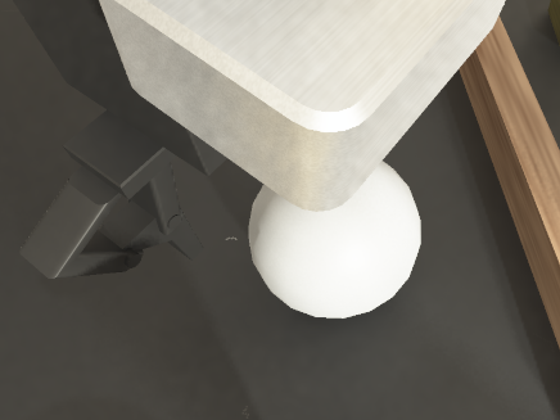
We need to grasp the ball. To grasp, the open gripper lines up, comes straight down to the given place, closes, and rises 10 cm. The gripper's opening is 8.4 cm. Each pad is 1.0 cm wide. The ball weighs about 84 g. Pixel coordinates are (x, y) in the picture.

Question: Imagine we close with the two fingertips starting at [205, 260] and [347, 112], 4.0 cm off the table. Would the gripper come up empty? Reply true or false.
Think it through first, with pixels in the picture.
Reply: Way in: clear.
The fingers overlap it by 1.5 cm from their tips.
They meet a corner or a slope.
That's too steep for friction to hold.
Answer: true
